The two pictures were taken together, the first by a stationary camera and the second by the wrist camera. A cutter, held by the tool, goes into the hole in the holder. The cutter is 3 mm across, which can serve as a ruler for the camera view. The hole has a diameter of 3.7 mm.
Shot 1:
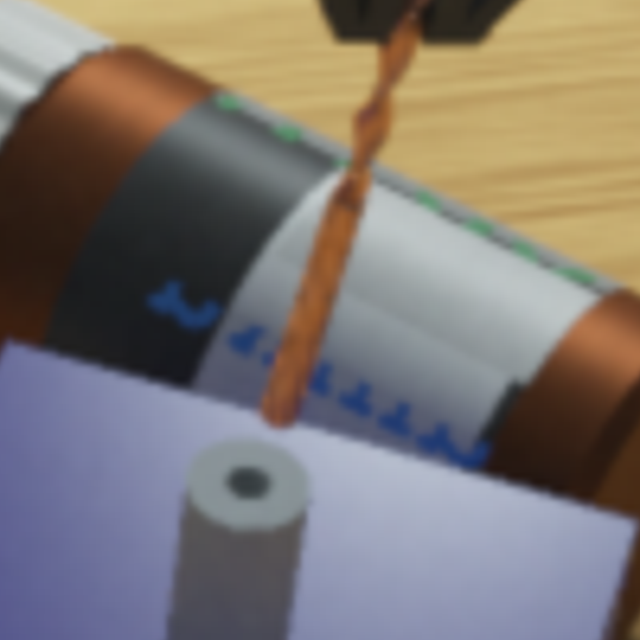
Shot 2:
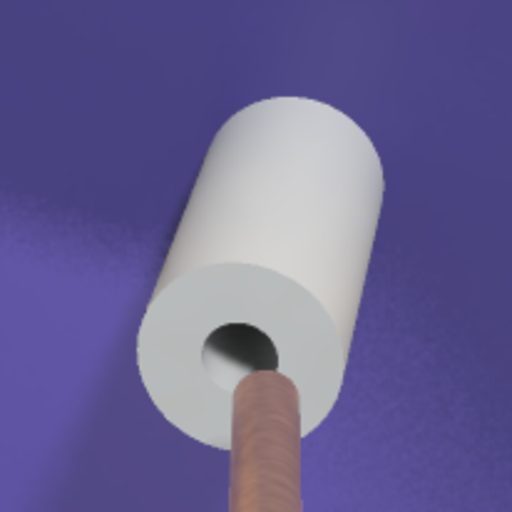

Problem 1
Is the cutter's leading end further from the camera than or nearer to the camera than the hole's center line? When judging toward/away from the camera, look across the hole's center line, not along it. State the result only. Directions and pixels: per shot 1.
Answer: further

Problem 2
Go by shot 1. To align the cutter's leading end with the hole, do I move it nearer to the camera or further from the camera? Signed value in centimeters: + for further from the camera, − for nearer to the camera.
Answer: -0.17

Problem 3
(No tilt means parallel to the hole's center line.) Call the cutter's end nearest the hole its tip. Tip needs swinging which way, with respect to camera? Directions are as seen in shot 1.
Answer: Away from the camera.

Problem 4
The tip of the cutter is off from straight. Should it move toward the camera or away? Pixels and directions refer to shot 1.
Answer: away

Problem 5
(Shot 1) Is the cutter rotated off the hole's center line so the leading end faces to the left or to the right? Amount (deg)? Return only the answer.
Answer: 7.2 degrees left

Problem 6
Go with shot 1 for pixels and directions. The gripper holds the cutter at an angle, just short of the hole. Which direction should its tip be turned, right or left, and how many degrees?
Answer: Right, 7.2 degrees
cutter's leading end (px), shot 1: [277, 419]
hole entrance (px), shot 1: [248, 482]
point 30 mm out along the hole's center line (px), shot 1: [289, 194]
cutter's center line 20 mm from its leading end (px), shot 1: [338, 227]
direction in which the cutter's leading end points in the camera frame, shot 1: [-0.23, 0.82, 0.53]
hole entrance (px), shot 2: [239, 358]
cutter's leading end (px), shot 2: [266, 397]
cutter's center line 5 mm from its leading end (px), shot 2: [265, 455]
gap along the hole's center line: 0.55 cm
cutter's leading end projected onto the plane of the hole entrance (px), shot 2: [281, 340]
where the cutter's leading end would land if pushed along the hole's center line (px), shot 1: [269, 470]
